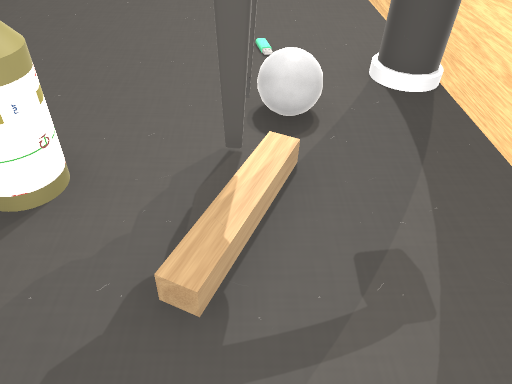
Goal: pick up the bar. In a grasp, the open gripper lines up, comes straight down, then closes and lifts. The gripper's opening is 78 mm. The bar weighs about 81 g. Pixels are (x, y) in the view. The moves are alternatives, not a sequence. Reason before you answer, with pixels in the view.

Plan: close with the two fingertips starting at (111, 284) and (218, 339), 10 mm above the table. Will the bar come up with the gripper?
Way in: clear.
Between the pads: nothing. They close 4 mm to the side of it.
Answer: No

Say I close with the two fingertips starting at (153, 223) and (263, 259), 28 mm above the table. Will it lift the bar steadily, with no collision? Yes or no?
Way in: clear.
Between the pads: nothing. They close 2 mm short of it.
Answer: No

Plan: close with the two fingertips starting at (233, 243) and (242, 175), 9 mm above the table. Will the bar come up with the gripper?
Way in: a finger hits the bar at (241, 227).
Answer: No.
